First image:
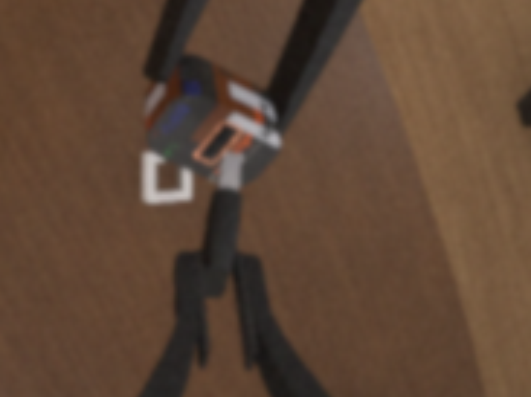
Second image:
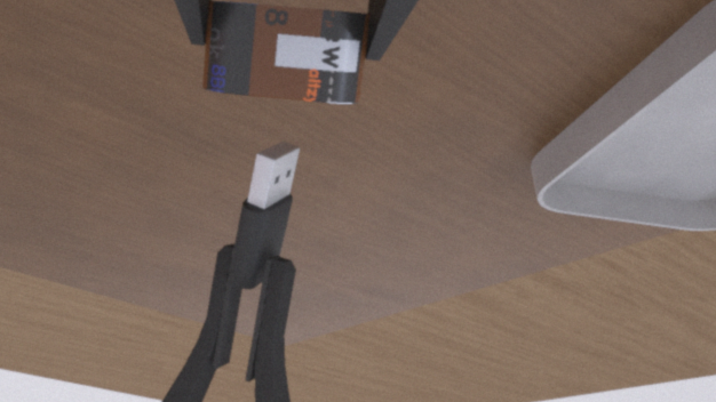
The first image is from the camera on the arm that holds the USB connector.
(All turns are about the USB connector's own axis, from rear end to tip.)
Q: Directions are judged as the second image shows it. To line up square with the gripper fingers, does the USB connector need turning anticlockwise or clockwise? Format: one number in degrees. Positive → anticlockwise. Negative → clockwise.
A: 1
